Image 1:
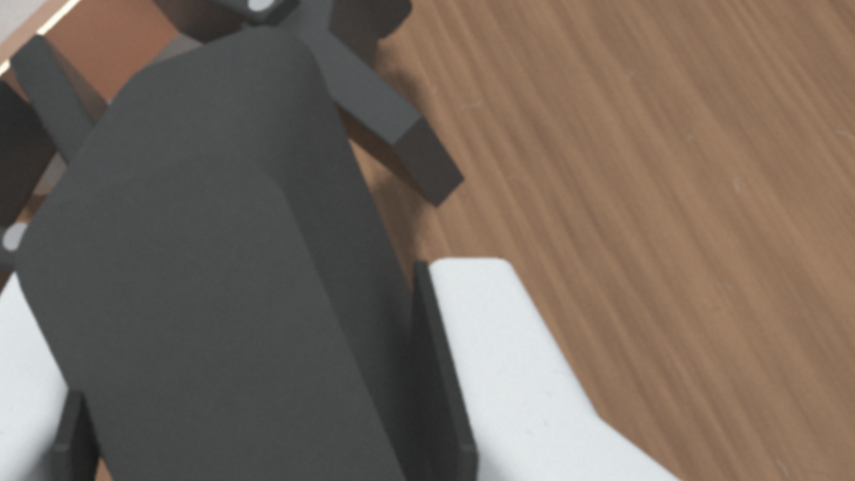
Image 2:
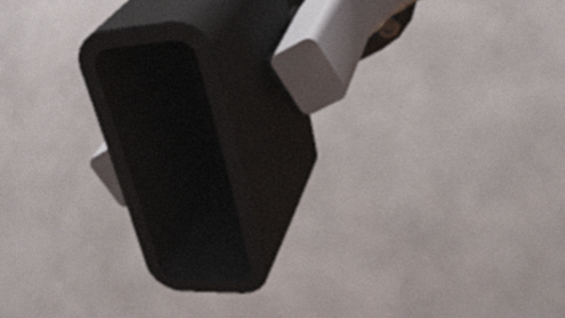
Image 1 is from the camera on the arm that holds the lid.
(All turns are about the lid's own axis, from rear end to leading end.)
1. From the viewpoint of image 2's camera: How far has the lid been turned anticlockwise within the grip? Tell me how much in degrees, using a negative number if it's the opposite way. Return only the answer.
-22
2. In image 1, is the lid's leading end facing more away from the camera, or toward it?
away
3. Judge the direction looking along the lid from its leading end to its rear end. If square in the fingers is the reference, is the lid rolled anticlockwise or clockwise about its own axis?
clockwise
